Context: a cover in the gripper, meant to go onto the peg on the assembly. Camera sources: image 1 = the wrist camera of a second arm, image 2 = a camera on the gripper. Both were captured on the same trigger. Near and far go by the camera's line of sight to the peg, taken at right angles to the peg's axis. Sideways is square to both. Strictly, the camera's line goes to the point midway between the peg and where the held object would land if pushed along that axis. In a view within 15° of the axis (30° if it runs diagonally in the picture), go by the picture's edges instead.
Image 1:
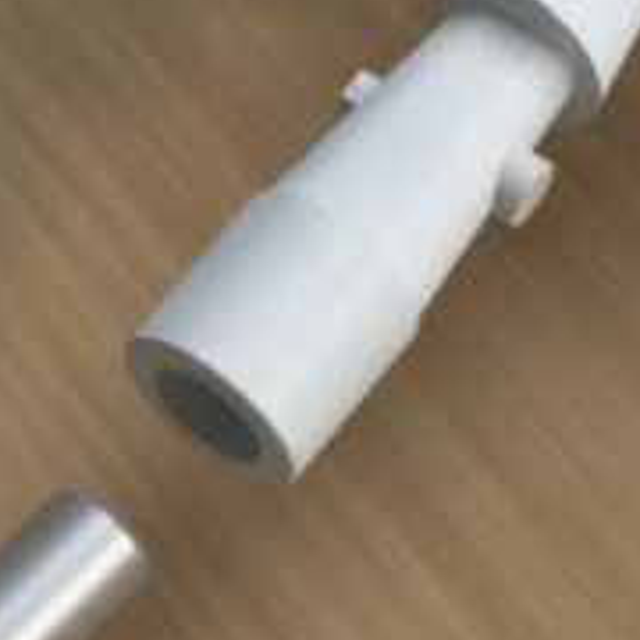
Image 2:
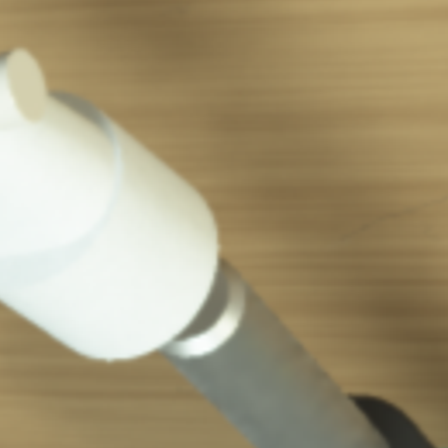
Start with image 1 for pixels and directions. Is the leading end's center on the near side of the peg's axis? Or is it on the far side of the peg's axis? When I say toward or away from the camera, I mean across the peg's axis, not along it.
near side
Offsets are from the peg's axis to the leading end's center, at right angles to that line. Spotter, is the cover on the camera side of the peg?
Yes
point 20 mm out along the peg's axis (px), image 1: (269, 374)
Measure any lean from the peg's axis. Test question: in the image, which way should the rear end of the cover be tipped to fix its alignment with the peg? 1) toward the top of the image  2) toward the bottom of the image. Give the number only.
2
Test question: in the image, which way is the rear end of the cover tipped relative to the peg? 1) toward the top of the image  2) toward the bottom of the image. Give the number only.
1
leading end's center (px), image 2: (126, 263)
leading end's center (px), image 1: (207, 416)
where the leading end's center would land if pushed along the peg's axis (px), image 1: (105, 514)
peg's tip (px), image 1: (109, 528)
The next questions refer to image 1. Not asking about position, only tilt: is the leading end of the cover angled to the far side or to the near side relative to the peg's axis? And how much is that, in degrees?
1° to the far side
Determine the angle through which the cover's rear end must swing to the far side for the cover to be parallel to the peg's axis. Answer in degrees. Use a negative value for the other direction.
1
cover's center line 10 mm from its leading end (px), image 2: (70, 221)
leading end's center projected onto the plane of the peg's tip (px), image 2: (181, 320)
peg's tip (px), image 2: (186, 298)
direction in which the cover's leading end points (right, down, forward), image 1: [-0.62, 0.75, -0.23]
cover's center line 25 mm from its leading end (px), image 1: (383, 206)
